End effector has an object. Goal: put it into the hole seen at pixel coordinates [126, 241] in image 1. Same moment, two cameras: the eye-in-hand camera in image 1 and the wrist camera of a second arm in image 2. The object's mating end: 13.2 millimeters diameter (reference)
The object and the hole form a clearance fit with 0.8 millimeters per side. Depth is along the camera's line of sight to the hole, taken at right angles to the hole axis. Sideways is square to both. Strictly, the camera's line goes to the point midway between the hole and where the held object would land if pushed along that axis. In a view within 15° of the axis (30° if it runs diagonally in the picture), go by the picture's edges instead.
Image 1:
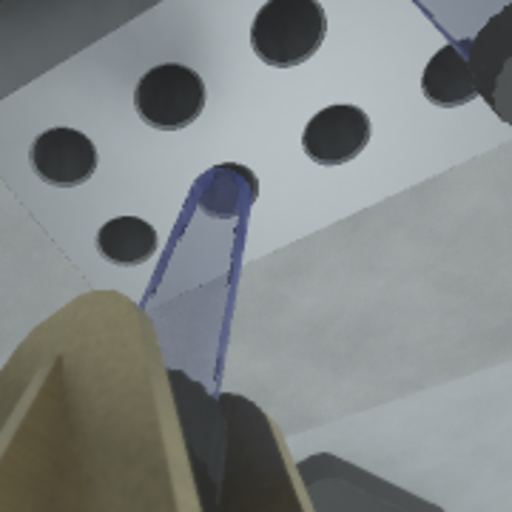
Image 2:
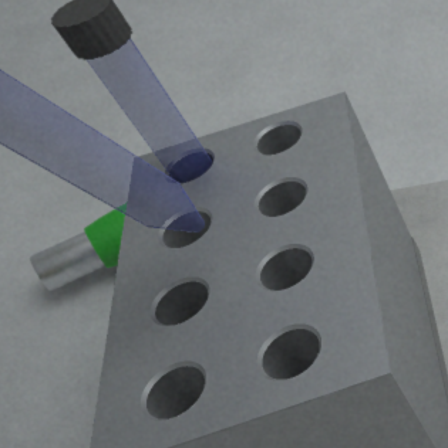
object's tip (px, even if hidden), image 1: [224, 183]
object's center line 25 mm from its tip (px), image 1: [214, 219]
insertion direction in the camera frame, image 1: [-0.04, -0.66, 0.75]
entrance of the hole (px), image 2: [289, 351]
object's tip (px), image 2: [200, 226]
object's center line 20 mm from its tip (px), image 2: [134, 187]
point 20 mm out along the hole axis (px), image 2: [253, 303]
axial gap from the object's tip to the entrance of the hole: 19.3 mm
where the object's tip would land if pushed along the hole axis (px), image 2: [234, 272]
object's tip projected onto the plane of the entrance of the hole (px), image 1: [214, 140]
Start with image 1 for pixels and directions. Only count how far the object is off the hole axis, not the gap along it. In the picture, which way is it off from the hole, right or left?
right
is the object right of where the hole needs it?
yes
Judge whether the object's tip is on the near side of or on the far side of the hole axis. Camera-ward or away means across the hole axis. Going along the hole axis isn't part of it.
near side
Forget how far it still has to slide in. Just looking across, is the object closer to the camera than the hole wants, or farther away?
closer
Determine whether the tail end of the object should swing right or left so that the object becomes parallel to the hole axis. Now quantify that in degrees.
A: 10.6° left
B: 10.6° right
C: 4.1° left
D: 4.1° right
B
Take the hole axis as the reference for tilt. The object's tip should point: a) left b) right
a
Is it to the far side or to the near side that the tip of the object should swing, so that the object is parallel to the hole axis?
near side
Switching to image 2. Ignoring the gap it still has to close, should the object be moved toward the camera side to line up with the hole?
Yes
